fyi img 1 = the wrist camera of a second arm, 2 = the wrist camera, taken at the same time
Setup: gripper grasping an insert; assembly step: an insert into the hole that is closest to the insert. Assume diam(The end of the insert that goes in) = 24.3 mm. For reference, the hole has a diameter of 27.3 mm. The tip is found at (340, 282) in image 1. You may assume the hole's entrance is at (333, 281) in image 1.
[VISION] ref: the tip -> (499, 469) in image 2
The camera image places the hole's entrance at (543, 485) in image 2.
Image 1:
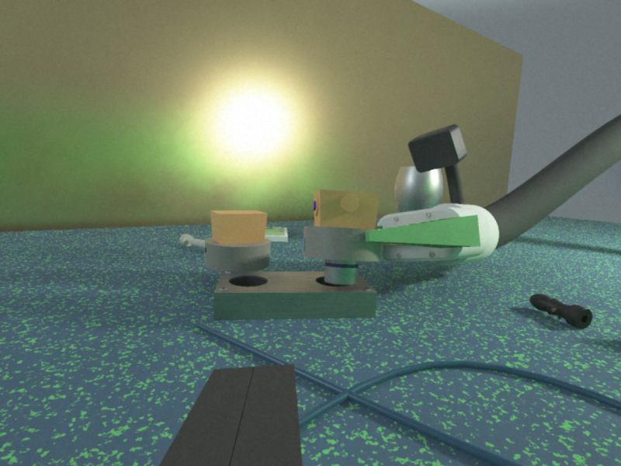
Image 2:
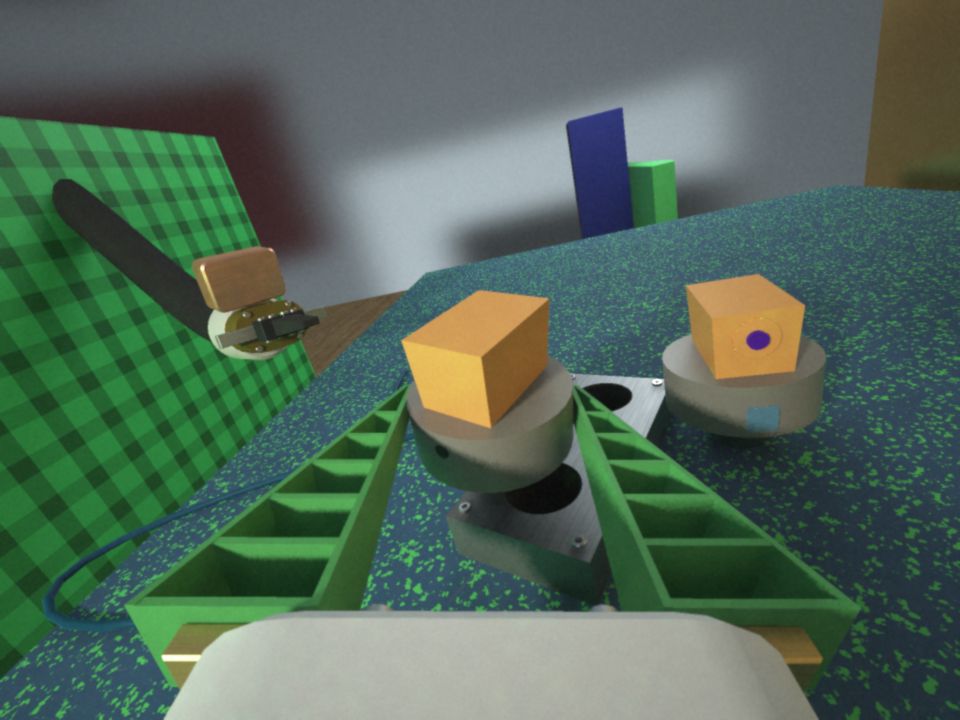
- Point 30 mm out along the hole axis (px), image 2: (528, 418)
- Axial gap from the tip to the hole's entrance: 4.4 mm
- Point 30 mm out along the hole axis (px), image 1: (336, 243)
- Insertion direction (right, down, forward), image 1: [-0.05, 0.99, 0.13]
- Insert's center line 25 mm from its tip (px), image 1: (342, 248)
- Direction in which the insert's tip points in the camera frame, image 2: [0.11, 0.87, 0.49]
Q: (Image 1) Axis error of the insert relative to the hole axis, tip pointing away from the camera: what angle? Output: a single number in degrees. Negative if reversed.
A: -9.2
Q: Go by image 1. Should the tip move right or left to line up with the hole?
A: Left
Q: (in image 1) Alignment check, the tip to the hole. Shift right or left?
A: Left
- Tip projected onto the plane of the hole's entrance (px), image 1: (340, 288)
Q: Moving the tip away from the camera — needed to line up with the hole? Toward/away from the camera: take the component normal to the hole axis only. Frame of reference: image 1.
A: Yes
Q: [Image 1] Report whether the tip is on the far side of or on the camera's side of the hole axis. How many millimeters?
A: 17.2 mm to the camera's side
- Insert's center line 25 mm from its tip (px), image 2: (492, 418)
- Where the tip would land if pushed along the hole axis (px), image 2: (501, 478)
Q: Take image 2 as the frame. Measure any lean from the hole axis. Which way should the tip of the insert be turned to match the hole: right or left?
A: Right
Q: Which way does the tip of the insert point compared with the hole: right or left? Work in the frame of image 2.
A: Left
